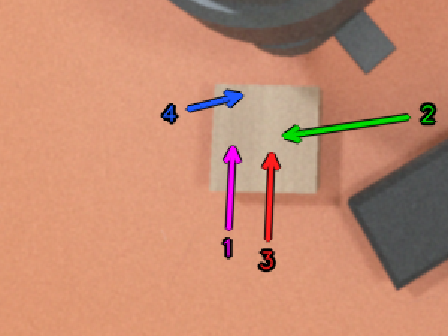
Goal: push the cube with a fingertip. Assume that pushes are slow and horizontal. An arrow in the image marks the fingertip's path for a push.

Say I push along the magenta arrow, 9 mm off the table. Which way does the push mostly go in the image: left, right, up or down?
up

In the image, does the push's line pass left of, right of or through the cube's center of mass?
Left of it

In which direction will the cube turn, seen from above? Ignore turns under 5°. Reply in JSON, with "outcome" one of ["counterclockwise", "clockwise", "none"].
{"outcome": "clockwise"}
